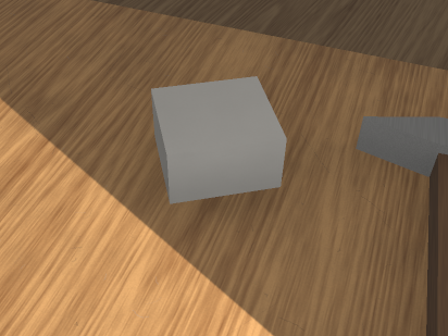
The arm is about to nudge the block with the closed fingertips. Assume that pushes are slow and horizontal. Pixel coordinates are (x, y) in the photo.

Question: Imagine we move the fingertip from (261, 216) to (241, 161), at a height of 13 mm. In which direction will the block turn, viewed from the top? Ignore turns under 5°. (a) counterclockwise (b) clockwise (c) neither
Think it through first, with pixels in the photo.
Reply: In the photo, it goes mostly up.
The center of mass is at (215, 137).
The push's line passes right of the center of mass.
Pushing up, right of the center of mass, turns it counterclockwise.
Answer: a
